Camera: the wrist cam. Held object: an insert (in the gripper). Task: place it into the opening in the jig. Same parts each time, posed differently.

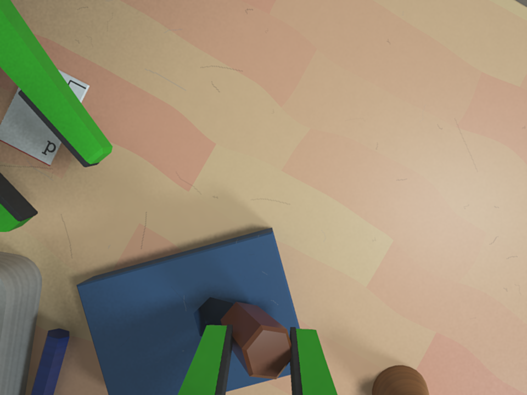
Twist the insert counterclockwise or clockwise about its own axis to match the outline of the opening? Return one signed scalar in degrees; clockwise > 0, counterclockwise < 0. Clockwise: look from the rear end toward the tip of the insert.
0
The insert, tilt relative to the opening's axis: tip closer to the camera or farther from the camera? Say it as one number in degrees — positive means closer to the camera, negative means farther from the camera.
-10
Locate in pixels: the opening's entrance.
(216, 319)
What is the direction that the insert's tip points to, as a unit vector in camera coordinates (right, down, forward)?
[-0.32, 0.05, 0.95]

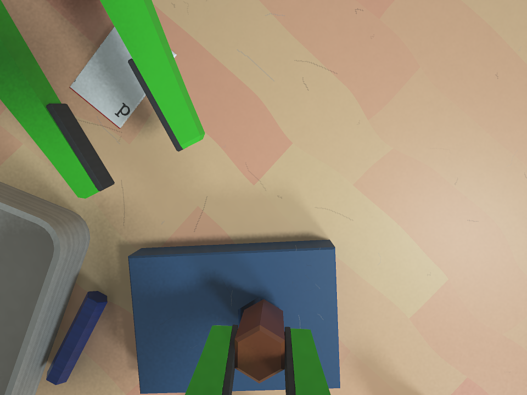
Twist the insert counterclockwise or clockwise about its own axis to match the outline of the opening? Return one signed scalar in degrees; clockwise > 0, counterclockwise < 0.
-3
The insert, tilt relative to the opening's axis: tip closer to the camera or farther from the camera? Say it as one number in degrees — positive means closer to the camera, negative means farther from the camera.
-7
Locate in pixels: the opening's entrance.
(259, 320)
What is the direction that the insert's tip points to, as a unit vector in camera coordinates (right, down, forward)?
[0.04, 0.03, 1.00]

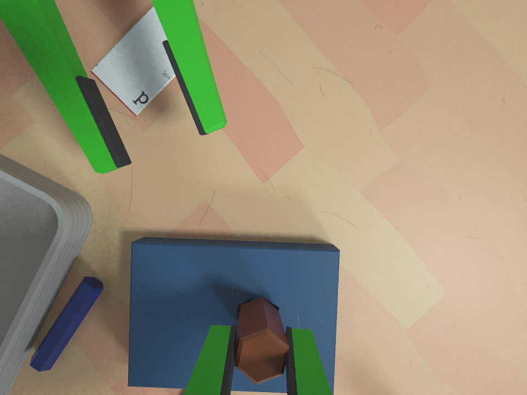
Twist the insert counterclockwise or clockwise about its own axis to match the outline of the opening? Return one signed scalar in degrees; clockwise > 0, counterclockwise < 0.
-9
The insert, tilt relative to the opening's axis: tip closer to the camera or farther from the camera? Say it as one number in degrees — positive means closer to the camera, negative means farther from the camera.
-1
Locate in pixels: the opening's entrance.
(257, 318)
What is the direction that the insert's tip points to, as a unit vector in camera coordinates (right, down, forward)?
[-0.06, -0.02, 1.00]

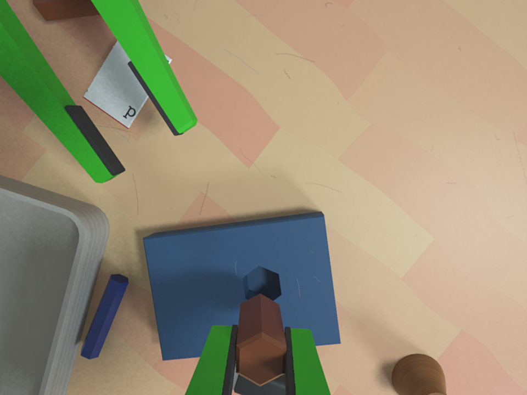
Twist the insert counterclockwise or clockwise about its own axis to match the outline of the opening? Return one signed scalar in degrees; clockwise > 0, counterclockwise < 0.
-10
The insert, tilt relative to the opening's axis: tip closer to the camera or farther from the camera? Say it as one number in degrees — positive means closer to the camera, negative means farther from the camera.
0
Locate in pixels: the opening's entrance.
(261, 286)
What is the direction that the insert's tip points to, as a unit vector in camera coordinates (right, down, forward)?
[-0.03, -0.10, 0.99]

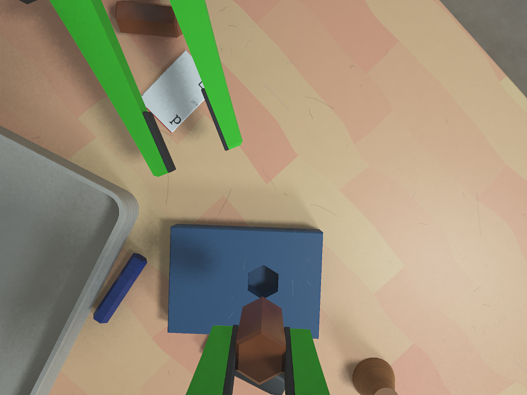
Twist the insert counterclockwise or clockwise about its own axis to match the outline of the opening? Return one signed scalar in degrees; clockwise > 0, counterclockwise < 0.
0
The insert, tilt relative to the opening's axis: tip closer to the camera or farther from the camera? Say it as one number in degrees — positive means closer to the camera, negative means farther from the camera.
0
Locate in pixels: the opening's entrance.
(263, 282)
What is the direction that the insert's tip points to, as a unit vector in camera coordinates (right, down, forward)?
[0.01, -0.03, 1.00]

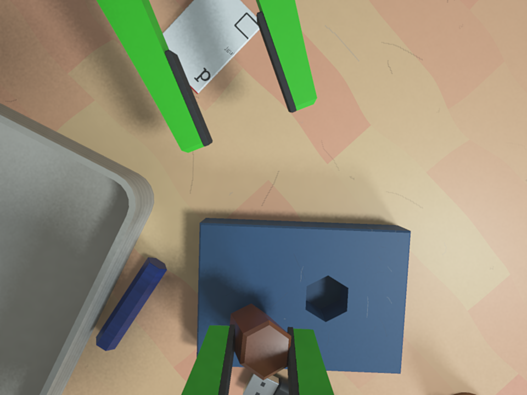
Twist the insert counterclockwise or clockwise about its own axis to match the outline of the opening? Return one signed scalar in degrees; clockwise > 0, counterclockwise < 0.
-5
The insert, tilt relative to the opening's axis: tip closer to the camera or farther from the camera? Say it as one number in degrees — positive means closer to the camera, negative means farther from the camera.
-10
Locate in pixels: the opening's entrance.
(326, 298)
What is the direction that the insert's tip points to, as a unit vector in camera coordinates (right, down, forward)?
[-0.21, 0.12, 0.97]

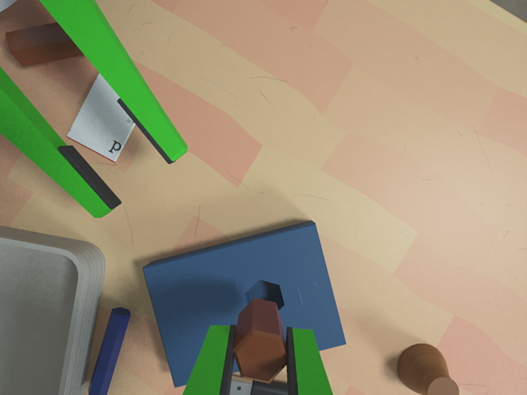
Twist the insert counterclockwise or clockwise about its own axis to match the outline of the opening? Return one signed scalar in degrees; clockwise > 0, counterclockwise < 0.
3
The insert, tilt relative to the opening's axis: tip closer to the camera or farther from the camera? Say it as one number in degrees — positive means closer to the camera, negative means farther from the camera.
0
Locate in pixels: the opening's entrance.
(264, 299)
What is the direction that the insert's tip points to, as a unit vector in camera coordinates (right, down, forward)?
[-0.01, -0.02, 1.00]

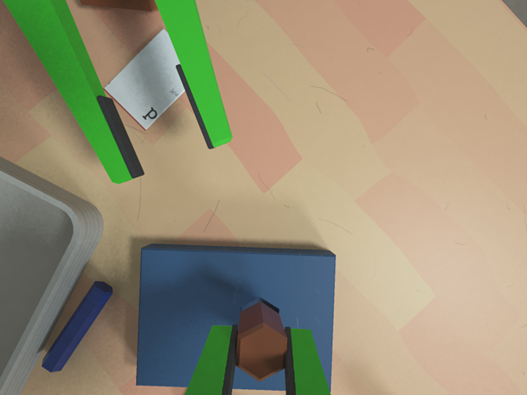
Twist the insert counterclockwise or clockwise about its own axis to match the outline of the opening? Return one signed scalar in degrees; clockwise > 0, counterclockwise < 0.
-1
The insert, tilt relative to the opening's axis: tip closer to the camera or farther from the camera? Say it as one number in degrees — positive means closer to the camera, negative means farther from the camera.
-5
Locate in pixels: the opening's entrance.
(259, 319)
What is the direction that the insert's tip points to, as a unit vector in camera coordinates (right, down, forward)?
[-0.04, 0.09, 1.00]
